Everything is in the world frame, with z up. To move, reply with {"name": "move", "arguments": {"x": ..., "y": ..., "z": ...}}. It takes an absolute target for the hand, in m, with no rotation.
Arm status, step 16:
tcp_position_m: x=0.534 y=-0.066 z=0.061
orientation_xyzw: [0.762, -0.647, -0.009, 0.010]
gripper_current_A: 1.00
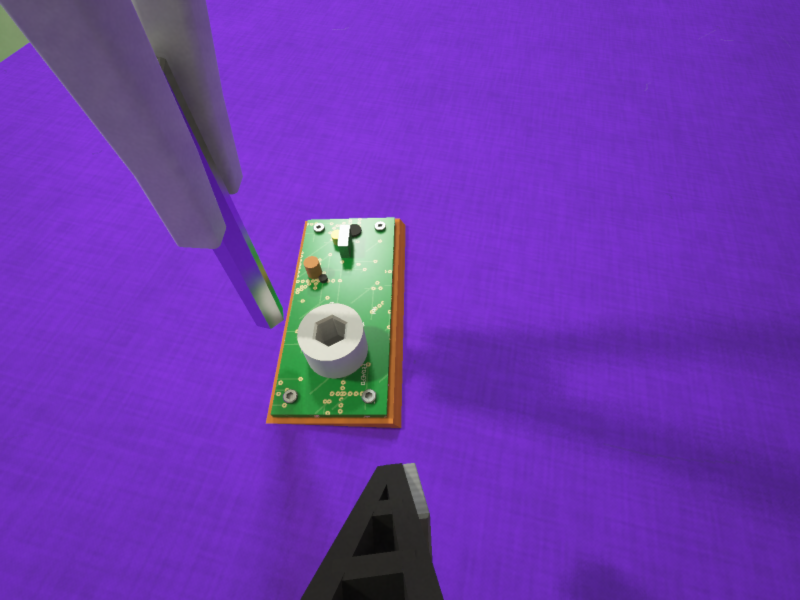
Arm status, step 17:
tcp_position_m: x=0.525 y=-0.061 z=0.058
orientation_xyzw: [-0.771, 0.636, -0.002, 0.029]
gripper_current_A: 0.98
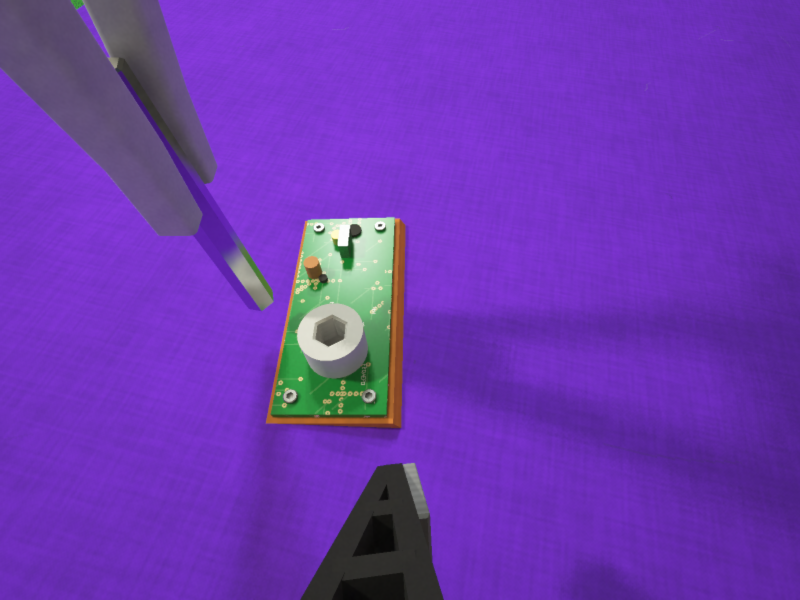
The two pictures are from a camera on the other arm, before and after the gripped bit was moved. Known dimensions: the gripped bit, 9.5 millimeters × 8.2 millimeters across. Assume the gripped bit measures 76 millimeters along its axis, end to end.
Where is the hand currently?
x=0.525 y=-0.061 z=0.058
